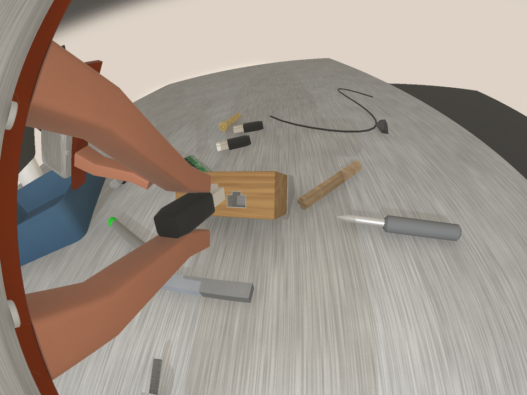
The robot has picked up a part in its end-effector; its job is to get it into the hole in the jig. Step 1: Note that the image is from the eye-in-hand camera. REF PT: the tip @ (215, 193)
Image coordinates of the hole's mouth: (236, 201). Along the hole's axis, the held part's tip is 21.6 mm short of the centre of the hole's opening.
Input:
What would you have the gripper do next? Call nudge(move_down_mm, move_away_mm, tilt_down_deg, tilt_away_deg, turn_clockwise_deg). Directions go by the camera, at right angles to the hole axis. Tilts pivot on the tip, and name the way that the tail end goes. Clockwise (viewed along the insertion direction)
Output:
nudge(5.2, -2.9, -17, -1, 1)

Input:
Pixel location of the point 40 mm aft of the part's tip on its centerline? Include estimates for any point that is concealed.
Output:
(171, 223)

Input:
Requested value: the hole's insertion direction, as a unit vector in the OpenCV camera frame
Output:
[0.29, -0.02, 0.96]

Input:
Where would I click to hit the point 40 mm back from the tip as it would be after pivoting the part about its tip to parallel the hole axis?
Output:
(168, 194)

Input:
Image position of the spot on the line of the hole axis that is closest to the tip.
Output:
(220, 202)

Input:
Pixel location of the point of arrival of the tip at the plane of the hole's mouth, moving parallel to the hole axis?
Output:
(231, 192)
